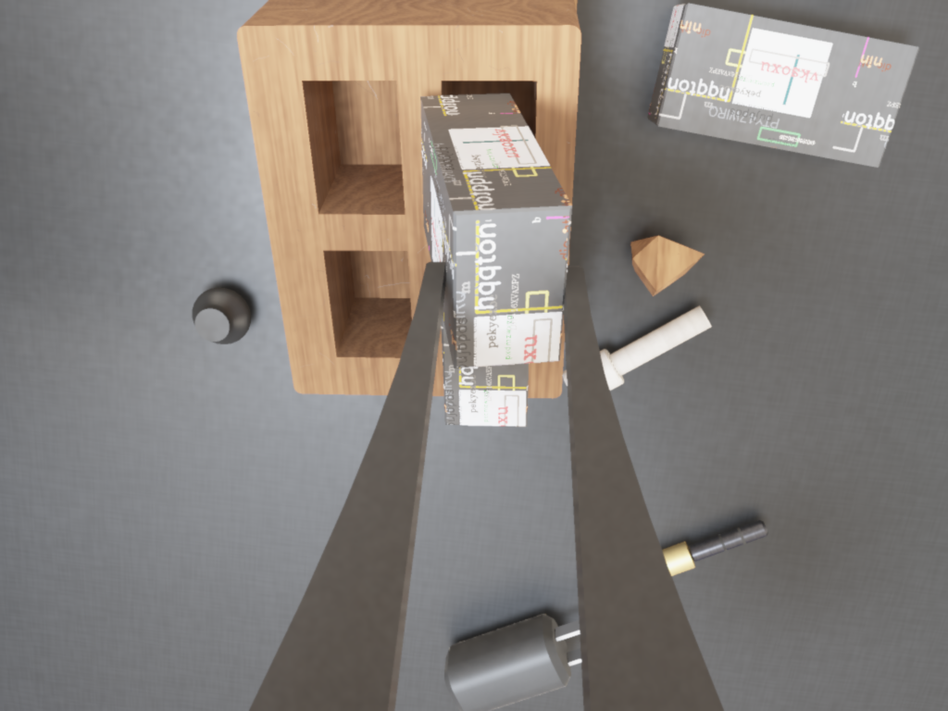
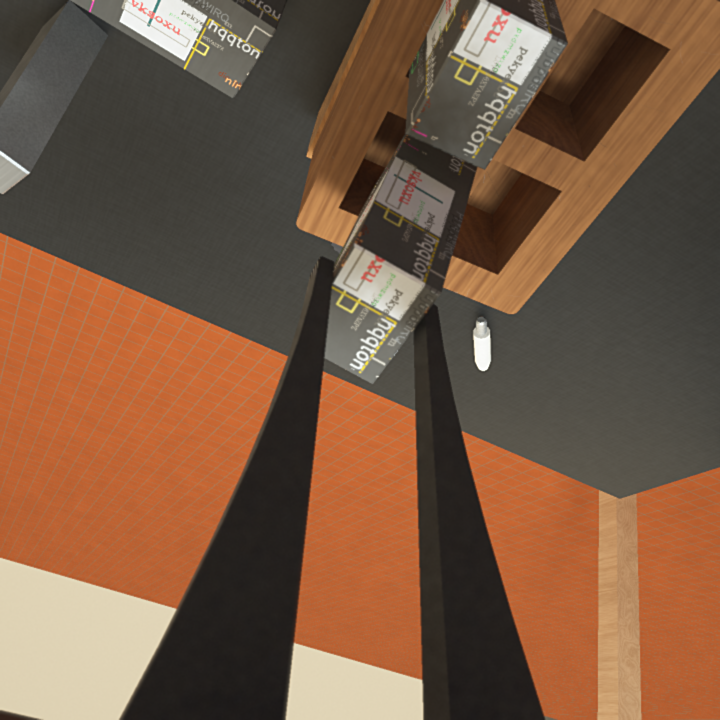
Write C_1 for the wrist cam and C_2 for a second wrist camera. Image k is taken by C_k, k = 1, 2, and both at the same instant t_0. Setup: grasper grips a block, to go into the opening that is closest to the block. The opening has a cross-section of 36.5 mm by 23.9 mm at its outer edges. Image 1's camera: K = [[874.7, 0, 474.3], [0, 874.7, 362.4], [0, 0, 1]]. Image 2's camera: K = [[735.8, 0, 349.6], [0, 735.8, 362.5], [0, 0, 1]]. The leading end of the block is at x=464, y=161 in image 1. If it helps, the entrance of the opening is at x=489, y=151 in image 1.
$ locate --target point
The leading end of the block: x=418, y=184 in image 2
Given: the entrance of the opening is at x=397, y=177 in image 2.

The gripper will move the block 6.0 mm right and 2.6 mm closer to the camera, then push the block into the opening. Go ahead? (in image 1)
No. Swing the block's back end 11° left, pivoting on its tip. Then make that move, and guide it straight in.

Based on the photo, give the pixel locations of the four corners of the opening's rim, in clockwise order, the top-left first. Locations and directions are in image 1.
x=440, y=80, x=537, y=80, x=533, y=215, x=445, y=215

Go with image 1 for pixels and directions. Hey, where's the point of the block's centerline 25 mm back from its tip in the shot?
x=478, y=200

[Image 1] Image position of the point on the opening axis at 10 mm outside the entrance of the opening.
x=487, y=166

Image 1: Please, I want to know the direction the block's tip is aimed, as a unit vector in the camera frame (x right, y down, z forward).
[-0.14, -0.56, 0.82]

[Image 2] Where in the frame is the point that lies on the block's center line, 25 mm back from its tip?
x=401, y=226

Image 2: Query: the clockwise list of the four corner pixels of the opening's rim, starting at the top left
x=387, y=110, x=461, y=144, x=405, y=236, x=338, y=208

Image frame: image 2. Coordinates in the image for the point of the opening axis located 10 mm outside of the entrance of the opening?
x=395, y=195

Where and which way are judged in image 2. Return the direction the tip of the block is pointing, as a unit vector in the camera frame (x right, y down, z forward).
[0.25, -0.64, 0.73]

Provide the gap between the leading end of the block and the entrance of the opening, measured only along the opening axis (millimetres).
2.3

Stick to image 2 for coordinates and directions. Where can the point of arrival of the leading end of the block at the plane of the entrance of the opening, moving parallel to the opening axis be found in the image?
x=418, y=180

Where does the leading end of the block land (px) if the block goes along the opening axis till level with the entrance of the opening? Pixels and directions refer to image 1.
x=465, y=158

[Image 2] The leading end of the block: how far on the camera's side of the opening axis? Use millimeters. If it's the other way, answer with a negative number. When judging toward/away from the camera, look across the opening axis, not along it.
-0.8

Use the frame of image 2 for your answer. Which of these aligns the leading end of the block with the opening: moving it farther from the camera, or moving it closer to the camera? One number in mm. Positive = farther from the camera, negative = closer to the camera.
-0.8
